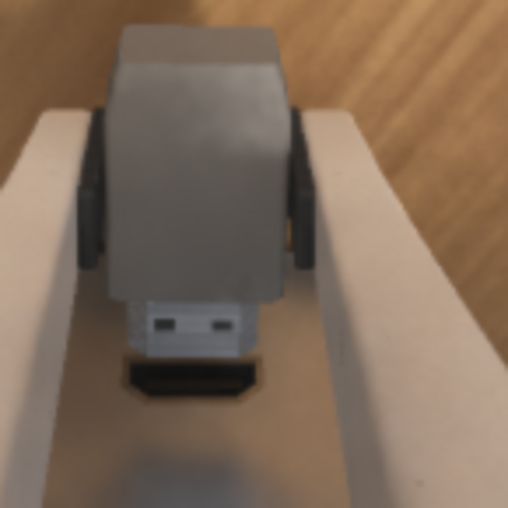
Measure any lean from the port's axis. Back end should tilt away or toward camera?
toward
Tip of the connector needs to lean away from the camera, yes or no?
Yes
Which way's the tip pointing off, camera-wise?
Toward the camera.
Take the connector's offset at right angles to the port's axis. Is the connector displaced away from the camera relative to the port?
No
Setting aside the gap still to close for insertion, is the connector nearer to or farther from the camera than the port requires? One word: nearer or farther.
nearer
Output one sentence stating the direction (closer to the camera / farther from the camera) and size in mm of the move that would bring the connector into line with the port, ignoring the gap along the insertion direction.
Move it 4 mm farther from the camera.
